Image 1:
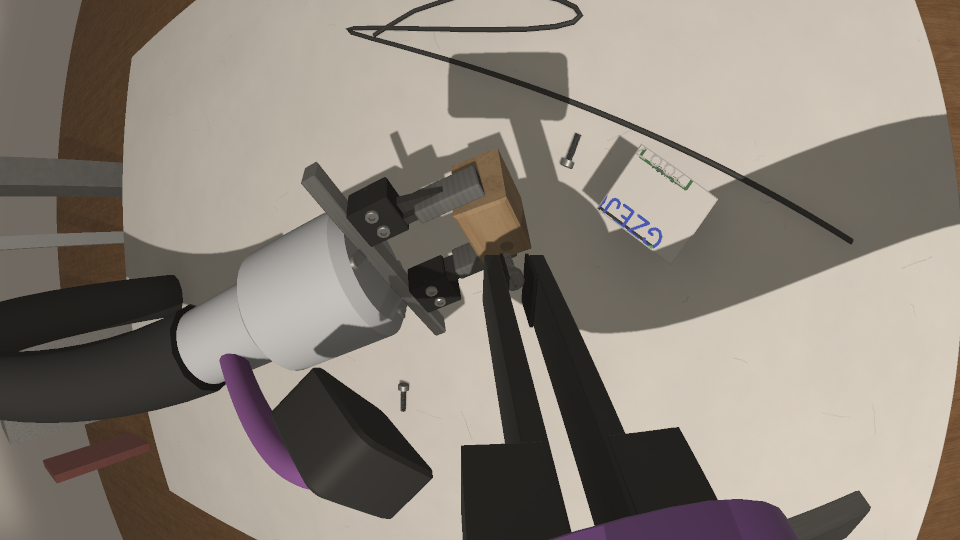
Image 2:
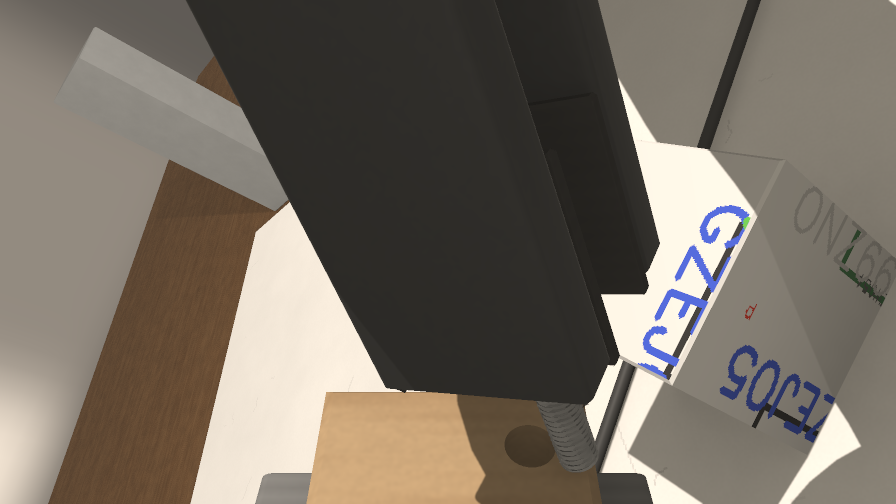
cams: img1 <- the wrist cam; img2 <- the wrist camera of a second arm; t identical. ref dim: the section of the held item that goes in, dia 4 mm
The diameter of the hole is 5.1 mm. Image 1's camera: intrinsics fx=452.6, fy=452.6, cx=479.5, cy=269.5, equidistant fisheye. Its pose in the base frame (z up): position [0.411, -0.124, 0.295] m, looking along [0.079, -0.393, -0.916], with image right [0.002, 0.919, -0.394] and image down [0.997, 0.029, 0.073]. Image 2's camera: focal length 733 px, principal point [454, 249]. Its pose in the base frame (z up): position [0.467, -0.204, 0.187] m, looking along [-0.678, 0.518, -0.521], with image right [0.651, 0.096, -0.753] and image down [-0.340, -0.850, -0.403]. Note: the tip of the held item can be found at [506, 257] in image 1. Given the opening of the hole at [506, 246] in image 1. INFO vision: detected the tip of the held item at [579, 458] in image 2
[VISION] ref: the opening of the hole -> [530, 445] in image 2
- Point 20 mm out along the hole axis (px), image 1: [512, 287]
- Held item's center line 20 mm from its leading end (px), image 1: [513, 281]
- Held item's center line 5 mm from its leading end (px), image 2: [565, 421]
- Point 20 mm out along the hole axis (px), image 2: [545, 297]
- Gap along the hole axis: 0.0008 m
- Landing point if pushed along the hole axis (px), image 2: [578, 463]
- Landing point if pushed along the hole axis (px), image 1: [506, 255]

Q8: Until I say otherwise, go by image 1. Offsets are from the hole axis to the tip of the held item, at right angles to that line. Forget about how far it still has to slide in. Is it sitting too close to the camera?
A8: No

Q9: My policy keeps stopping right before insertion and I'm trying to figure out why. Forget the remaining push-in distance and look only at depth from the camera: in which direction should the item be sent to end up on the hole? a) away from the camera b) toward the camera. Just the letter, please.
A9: b

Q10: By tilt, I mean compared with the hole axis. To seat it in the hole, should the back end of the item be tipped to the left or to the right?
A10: left

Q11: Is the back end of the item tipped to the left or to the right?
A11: right

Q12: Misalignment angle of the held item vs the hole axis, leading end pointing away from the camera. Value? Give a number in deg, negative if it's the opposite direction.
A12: 22

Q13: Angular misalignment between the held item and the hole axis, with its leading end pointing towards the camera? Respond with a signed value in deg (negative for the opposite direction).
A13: -22

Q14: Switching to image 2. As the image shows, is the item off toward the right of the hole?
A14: Yes

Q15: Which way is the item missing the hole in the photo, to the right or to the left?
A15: It's missing it to the right.

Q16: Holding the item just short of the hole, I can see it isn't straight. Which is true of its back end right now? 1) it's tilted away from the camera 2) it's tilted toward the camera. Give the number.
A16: 1

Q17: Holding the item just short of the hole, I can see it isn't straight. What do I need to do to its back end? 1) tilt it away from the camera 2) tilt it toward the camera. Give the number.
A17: 2
